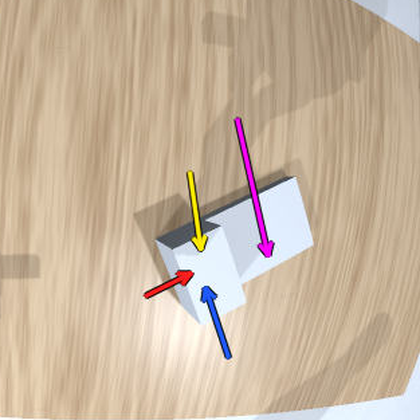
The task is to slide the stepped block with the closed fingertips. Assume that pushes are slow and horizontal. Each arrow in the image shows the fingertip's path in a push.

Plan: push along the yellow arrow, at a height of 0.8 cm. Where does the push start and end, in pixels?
From (190, 172) to (200, 248)

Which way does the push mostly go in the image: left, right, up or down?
down

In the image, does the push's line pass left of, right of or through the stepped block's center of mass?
Left of it

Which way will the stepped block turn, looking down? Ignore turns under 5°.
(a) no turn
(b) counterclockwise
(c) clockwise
b
